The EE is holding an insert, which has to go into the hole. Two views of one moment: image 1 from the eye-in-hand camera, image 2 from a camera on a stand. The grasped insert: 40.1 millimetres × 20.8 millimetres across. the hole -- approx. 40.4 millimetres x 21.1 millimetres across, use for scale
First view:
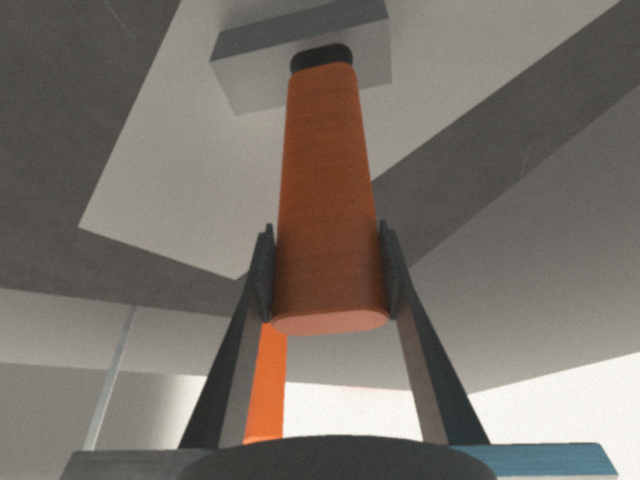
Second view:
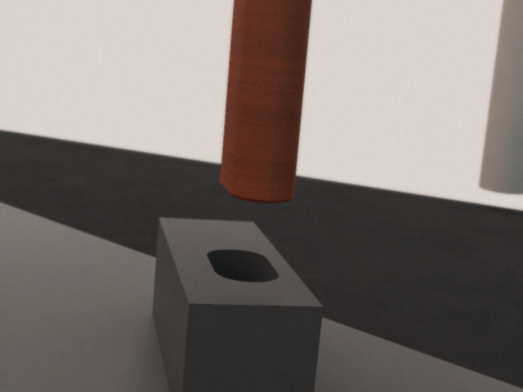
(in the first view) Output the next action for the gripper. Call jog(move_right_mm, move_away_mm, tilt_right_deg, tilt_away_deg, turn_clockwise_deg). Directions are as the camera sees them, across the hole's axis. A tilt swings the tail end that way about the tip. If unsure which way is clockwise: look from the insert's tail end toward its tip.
jog(-0.1, 2.4, 0, 0, 0)
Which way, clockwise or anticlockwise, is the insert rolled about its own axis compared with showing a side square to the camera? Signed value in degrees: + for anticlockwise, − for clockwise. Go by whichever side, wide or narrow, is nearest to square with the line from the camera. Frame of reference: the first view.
+11.0
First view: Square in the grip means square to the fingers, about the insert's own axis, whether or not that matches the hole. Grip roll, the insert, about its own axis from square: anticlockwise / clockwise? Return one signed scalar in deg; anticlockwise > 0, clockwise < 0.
+11.0
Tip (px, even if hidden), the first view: (321, 82)
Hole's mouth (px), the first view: (321, 64)
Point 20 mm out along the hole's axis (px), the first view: (321, 81)
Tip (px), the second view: (255, 191)
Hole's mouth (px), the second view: (241, 264)
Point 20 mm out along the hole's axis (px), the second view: (246, 206)
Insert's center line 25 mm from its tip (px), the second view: (261, 116)
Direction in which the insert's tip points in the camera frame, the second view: [-0.08, 0.98, 0.18]
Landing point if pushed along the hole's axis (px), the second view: (248, 265)
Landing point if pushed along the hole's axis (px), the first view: (321, 60)
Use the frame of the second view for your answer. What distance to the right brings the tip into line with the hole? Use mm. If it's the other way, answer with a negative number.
-2.4
